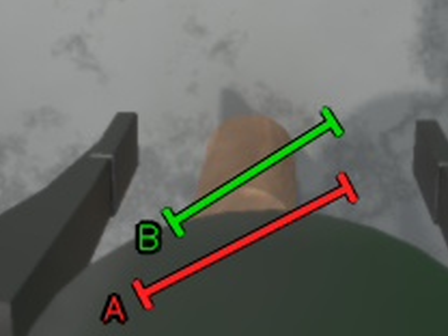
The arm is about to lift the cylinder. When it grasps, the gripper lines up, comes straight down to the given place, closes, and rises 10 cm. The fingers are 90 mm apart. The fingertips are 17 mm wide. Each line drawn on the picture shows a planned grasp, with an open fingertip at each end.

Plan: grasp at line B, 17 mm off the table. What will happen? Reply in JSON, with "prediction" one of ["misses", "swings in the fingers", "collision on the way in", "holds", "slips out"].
{"prediction": "holds"}
